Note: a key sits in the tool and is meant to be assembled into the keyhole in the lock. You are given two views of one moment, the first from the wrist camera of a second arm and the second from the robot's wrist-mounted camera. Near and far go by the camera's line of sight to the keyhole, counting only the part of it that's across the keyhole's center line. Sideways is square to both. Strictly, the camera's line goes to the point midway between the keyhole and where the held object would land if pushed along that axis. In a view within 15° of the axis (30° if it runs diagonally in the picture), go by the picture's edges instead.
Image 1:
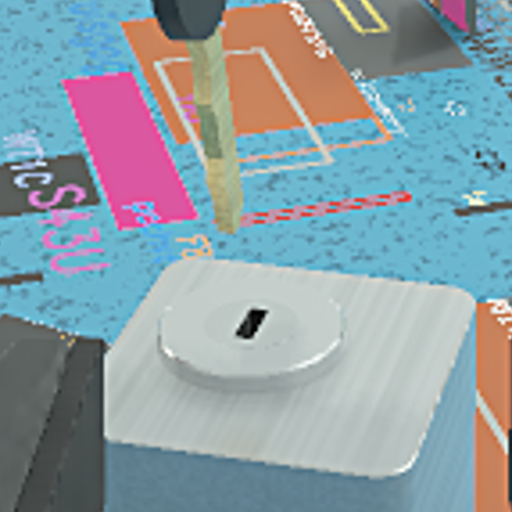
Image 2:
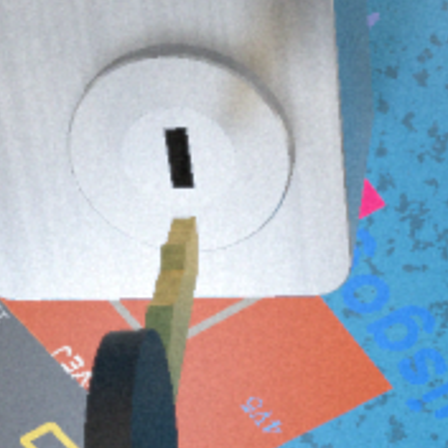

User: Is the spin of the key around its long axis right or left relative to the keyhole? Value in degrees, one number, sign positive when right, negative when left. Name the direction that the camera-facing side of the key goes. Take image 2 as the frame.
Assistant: 0
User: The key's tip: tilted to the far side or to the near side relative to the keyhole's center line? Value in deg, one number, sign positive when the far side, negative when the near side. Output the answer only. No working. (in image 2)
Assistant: 3
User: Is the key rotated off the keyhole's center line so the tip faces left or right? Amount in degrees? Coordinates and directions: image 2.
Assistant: 5° left
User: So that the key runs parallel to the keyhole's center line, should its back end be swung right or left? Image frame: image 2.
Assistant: Left
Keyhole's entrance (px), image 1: (251, 323)
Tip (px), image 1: (229, 229)
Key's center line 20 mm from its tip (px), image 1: (211, 107)
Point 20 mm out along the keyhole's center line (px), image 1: (246, 205)
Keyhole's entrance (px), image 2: (179, 158)
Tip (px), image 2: (185, 226)
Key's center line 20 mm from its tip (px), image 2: (166, 321)
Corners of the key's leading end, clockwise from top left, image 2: (172, 218), (195, 216), (198, 235), (174, 236)
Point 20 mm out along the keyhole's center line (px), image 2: (145, 238)
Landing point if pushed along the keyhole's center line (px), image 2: (207, 167)
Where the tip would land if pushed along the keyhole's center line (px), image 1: (232, 316)
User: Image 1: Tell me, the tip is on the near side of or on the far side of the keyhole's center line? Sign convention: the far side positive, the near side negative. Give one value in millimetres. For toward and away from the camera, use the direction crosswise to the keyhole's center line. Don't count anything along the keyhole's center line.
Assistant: 2.4
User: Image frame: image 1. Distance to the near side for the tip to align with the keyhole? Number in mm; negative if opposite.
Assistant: 2.4
